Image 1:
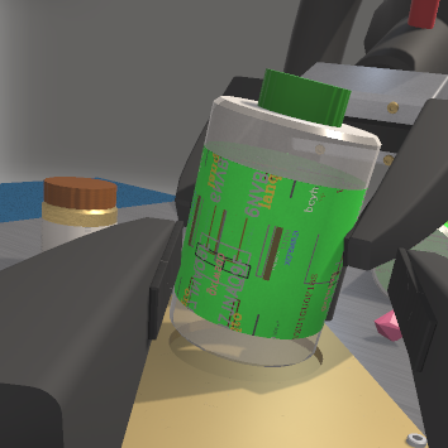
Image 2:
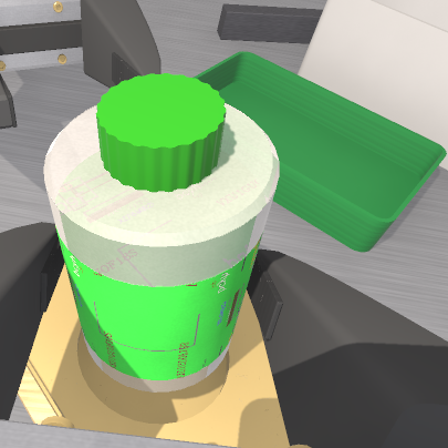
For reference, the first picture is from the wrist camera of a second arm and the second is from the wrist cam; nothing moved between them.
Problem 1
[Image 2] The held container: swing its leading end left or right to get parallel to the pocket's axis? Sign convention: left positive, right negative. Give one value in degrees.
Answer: +7
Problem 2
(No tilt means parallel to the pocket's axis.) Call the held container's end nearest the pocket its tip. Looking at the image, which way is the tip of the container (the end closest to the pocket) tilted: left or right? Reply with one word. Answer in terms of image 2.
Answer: right
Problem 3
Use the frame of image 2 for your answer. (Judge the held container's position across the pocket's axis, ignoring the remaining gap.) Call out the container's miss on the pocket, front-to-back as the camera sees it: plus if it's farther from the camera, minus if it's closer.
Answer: +6 mm
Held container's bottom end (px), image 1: (242, 331)
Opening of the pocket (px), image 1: (246, 346)
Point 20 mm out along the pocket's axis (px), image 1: (252, 300)
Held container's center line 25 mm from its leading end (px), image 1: (257, 272)
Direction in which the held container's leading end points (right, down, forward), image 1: [-0.23, 0.90, 0.38]
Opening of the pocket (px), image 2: (153, 348)
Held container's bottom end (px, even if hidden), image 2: (156, 325)
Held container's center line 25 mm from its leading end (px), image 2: (157, 288)
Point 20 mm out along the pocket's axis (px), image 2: (160, 323)
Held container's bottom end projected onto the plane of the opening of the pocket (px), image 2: (154, 335)
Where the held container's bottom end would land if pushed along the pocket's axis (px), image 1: (239, 351)
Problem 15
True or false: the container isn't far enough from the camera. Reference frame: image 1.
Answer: True
